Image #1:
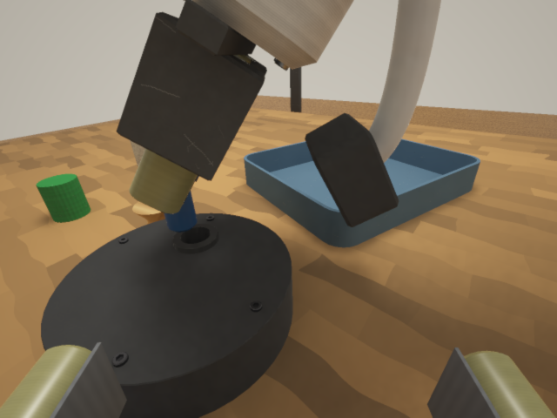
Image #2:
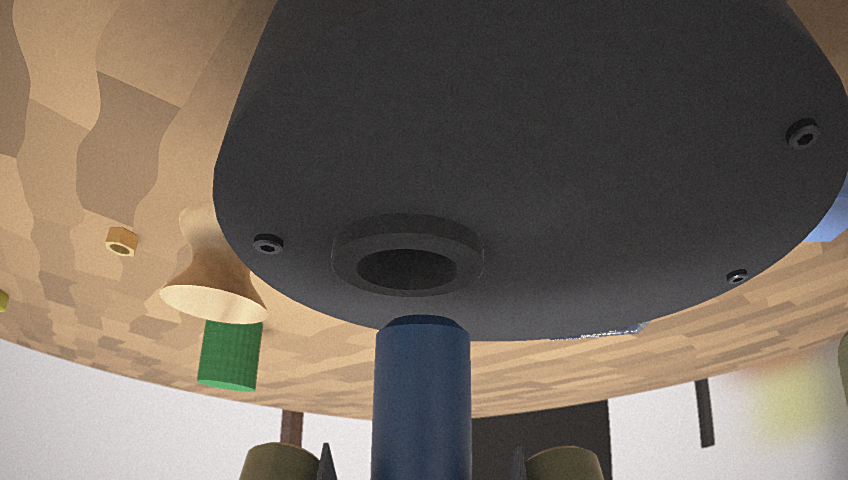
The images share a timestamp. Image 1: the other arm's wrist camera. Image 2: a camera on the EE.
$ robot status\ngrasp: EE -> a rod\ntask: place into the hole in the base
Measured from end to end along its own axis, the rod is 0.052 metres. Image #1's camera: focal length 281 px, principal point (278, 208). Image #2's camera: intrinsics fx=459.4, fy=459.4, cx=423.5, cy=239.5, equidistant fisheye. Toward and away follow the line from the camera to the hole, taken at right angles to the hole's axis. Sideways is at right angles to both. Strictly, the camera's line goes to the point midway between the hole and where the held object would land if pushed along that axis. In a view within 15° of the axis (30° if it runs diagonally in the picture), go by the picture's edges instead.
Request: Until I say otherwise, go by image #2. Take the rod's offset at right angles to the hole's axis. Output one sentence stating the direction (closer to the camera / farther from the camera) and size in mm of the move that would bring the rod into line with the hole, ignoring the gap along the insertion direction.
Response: Move it 4 mm closer to the camera.

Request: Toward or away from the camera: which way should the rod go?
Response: Toward the camera

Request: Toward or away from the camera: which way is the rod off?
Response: Away from the camera

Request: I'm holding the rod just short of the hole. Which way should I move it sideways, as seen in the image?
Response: Left.

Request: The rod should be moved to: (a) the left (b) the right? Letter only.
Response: a
